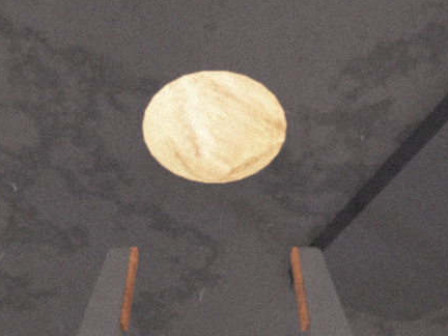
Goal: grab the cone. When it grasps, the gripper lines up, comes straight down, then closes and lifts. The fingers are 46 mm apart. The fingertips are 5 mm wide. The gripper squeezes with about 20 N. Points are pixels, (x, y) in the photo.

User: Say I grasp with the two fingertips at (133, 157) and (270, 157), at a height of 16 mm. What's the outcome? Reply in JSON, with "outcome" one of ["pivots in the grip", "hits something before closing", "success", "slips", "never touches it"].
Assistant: {"outcome": "slips"}
